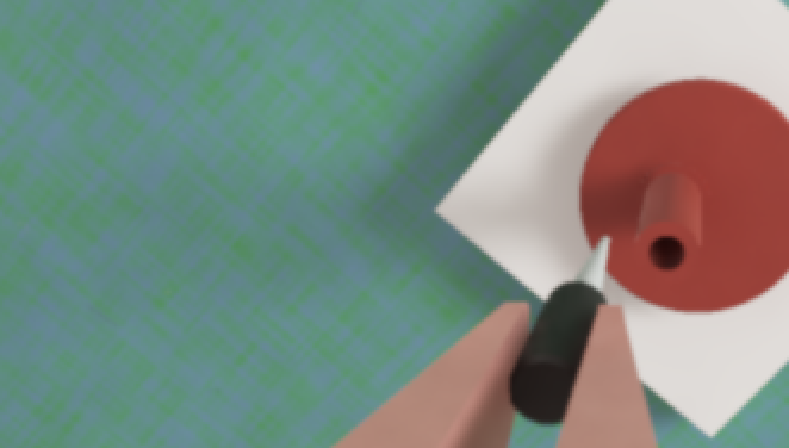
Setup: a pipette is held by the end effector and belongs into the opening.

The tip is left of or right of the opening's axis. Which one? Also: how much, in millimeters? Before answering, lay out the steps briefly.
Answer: Tip at [605, 239], opening at [666, 253]
Gap along the axis ≈ 1.3 mm
Pushed straight in, it lands at [605, 238]
Its miss has a component of 62.8 px left
Scale that way ≈ 4.69 px/mm
Offset = 62.8 / 4.69 = 13.4 mm
Answer: Left, 13.4 mm

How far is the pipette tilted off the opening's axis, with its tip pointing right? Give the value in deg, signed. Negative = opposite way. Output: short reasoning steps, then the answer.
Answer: Tip at [605, 239]
50 mm back along its center line: [573, 319]
If it were straight, that would be at [581, 320]
The difference has a component of 7.9 px left
At about 5.82 px/mm, that's 7.9 / 5.82 = 1.4 mm
Its tail end leans asin(1.4 / 50) = 2° that way, so its tip points right
Answer: 2
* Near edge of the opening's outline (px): [670, 235]
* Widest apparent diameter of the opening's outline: 37 px
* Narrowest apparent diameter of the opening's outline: 35 px
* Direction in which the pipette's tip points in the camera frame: [0.09, -0.34, 0.94]
